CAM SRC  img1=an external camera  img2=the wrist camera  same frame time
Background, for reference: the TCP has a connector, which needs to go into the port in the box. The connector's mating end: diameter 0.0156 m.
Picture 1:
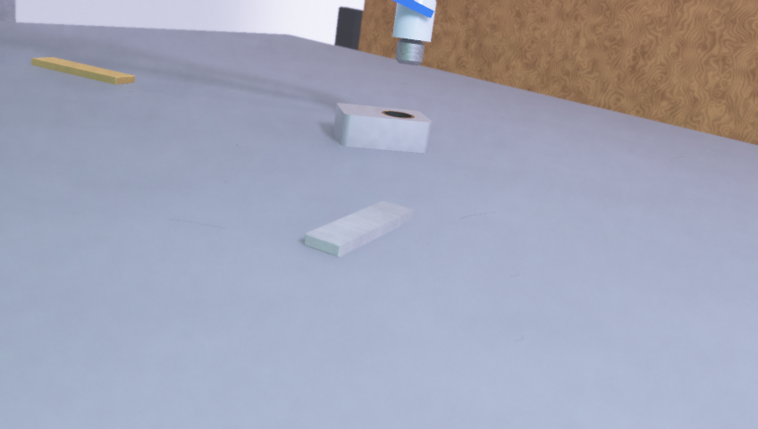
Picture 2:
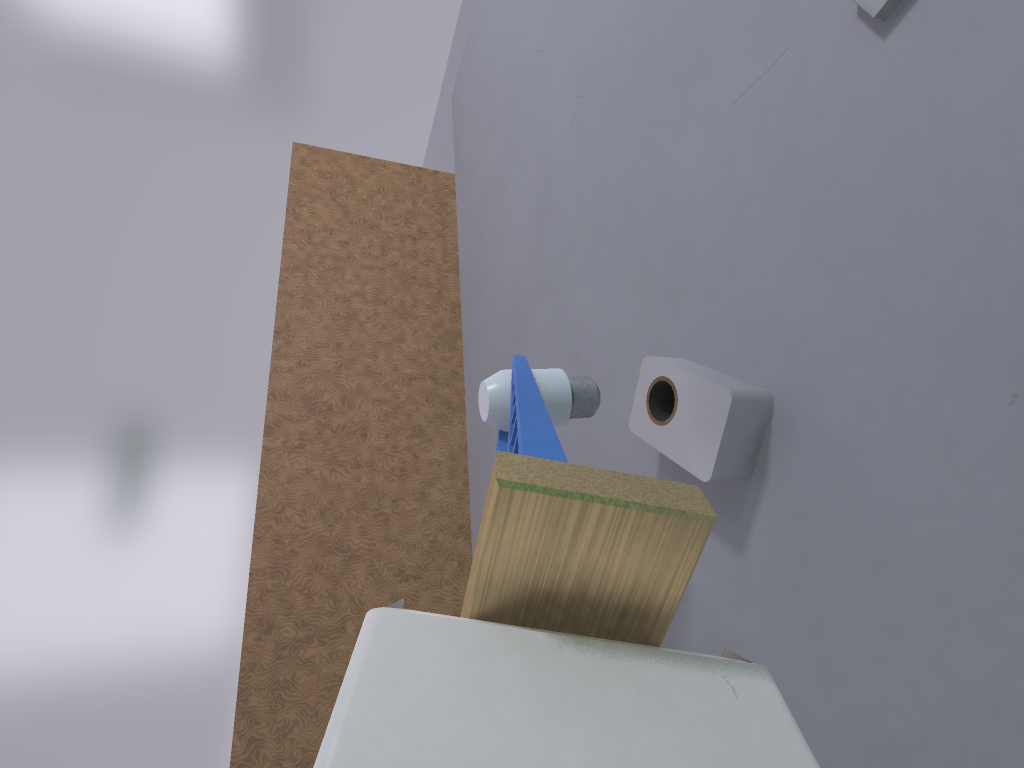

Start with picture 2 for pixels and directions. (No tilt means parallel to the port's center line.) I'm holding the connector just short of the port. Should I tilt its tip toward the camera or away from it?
Away from the camera.
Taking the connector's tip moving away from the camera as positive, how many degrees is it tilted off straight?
-2°
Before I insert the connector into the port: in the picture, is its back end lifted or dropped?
Dropped
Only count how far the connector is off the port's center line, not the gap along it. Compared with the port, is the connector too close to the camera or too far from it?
Too far
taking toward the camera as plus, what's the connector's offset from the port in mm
-1.5 mm
